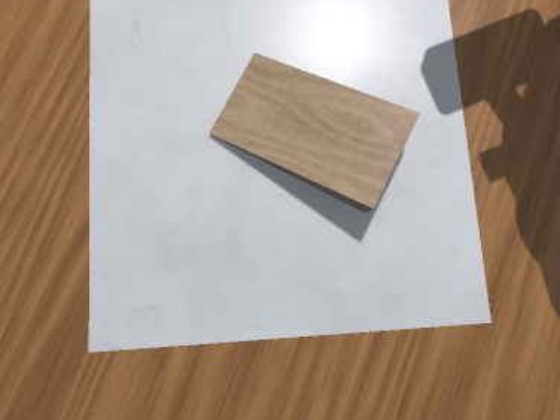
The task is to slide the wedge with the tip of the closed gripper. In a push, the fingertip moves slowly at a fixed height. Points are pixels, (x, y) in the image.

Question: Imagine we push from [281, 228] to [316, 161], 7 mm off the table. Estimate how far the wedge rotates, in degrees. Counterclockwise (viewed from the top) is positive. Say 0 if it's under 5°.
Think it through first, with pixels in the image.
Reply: In the image, it goes mostly up.
The center of mass is at [330, 137].
The push's line passes through the center of mass.
Pushing up, through the center of mass, slides it with almost no turn.
Answer: 0
